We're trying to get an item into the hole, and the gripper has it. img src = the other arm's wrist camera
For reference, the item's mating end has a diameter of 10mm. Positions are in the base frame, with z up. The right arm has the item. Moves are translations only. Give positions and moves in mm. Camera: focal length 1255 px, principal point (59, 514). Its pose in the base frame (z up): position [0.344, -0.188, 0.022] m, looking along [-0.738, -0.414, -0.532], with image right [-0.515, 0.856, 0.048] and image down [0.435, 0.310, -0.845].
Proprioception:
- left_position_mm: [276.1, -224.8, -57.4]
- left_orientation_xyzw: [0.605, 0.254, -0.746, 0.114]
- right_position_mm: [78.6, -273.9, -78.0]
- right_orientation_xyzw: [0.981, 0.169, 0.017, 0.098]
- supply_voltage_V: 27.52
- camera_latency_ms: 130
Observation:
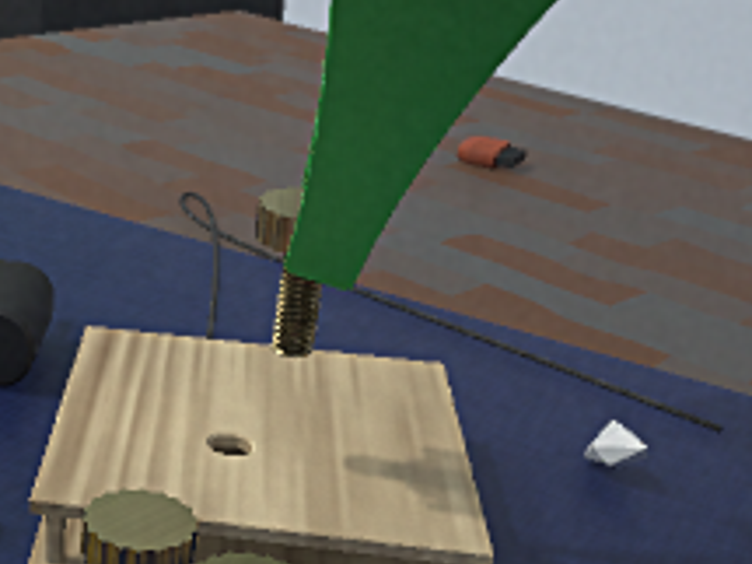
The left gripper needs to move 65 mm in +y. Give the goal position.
[276.1, -159.8, -57.4]
